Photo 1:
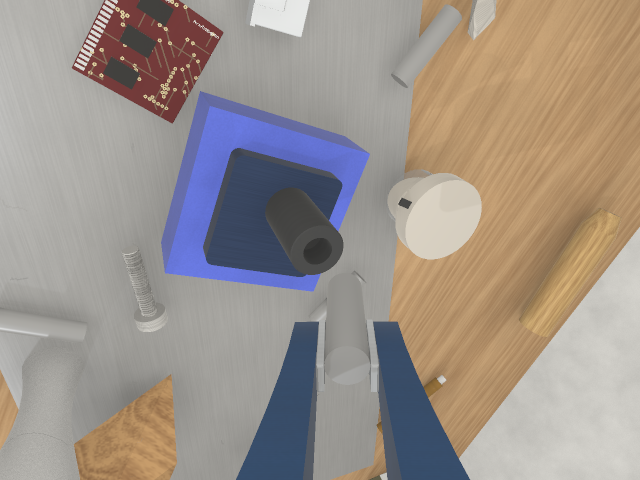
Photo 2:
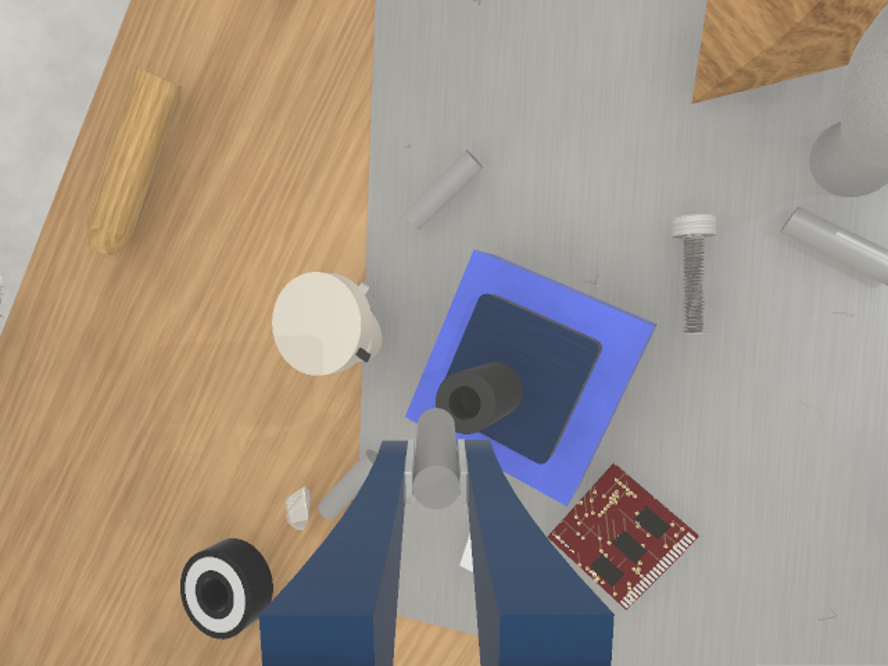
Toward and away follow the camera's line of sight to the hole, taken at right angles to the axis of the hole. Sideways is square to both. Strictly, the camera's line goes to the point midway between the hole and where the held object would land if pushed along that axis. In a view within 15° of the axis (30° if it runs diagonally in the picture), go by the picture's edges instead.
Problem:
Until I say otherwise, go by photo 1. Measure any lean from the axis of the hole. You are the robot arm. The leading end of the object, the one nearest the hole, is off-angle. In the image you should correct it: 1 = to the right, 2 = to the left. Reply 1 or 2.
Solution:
2
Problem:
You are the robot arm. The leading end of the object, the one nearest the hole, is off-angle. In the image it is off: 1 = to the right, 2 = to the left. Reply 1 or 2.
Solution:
1
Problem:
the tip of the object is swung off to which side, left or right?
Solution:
right
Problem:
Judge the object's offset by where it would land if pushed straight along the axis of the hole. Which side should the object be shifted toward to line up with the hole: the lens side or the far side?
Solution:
the far side
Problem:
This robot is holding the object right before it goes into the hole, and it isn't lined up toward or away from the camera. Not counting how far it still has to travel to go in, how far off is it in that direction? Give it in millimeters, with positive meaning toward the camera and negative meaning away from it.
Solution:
+2.7 mm
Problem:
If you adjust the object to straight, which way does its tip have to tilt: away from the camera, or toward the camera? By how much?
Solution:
Toward the camera, 19 degrees
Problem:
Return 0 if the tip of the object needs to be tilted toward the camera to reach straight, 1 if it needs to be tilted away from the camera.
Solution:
0
